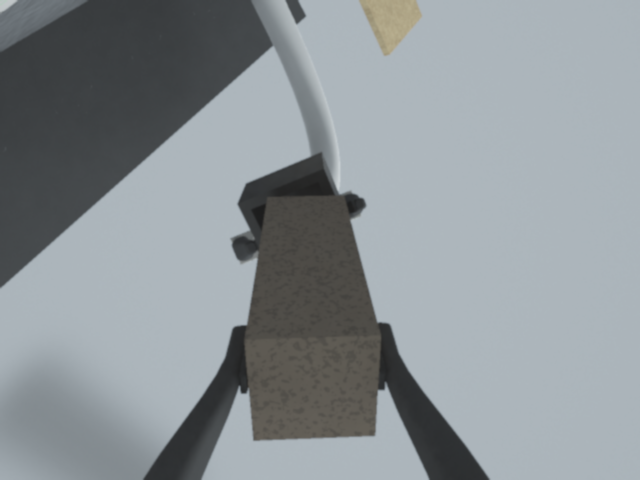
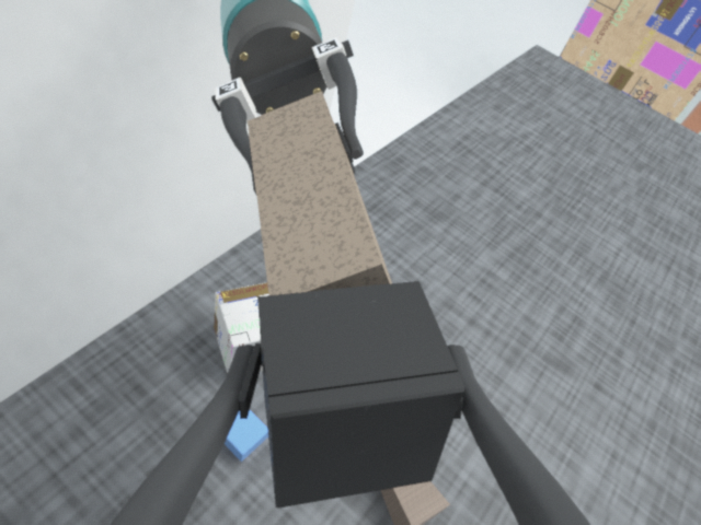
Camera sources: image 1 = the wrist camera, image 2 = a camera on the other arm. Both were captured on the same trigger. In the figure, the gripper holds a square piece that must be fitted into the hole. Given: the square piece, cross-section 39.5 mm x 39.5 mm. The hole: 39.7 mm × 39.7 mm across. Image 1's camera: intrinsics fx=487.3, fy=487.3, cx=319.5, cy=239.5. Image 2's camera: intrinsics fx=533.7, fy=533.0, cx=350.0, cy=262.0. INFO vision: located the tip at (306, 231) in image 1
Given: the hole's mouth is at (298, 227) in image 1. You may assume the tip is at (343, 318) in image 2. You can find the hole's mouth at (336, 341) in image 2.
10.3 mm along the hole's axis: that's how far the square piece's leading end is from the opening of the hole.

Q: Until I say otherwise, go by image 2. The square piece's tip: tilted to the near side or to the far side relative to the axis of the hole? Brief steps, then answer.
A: Tip at (343, 318)
50 mm back along its center line: (321, 227)
If it were straight, that would be at (320, 231)
The difference has a component of 3.6 px to the near side
At about 1.84 px/mm, that's 3.6 / 1.84 = 2.0 mm
Its rear end leans asin(2.0 / 50) = 2° that way, so its tip points to the far side
=> far side
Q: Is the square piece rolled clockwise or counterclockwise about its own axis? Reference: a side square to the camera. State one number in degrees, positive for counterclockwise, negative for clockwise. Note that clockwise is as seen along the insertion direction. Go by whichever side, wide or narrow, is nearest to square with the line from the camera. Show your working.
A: Across its tip, its midline runs from (292, 336) to (396, 299)
Square to the camera, that would run from (289, 331) to (397, 304)
So it's rolled about 9° clockwise
=> -9
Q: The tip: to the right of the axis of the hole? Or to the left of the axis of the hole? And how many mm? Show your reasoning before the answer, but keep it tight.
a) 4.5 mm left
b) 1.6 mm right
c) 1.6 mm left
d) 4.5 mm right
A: Tip at (343, 318), hole at (336, 341)
Gap along the axis ≈ 10.3 mm
Pushed straight in, it lands at (349, 340)
Its miss has a component of 13.3 px right
Scale that way ≈ 2.94 px/mm
Offset = 13.3 / 2.94 = 4.5 mm
=> d
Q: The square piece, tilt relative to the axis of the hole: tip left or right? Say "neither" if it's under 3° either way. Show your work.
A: Tip at (343, 318)
50 mm back along its center line: (321, 227)
If it were straight, that would be at (320, 231)
The difference has a component of 1.4 px right
At about 2.37 px/mm, that's 1.4 / 2.37 = 0.6 mm
Its rear end leans asin(0.6 / 50) = 1° that way, so its tip points left
=> neither
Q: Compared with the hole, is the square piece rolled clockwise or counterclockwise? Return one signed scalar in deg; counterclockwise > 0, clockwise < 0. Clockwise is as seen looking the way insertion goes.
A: -22
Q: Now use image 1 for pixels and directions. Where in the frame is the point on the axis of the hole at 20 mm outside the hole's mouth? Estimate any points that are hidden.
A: (298, 241)
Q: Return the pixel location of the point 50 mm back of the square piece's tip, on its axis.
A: (308, 277)
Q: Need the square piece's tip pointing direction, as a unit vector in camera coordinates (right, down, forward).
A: [-0.04, -0.42, 0.91]
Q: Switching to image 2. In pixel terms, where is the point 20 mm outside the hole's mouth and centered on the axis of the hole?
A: (326, 300)
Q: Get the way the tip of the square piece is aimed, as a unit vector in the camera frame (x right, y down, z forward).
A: [0.20, 0.69, -0.70]
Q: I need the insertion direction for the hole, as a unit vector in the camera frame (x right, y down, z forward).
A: [0.20, 0.66, -0.72]
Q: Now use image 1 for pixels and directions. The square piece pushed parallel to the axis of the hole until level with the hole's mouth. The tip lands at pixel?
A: (306, 224)
